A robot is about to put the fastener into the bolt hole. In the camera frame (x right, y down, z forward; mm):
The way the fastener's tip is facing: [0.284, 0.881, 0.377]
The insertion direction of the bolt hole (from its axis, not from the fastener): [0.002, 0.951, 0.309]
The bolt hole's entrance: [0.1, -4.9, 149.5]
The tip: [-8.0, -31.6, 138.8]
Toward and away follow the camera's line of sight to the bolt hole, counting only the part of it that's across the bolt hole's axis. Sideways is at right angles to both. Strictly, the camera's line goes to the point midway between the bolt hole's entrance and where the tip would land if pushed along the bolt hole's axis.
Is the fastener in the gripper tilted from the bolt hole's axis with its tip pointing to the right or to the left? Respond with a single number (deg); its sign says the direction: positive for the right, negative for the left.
17
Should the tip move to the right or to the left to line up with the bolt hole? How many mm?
right, 8.1 mm
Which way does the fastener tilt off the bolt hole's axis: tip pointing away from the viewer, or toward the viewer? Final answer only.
away
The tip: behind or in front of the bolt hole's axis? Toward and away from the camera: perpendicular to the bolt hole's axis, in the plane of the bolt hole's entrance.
in front
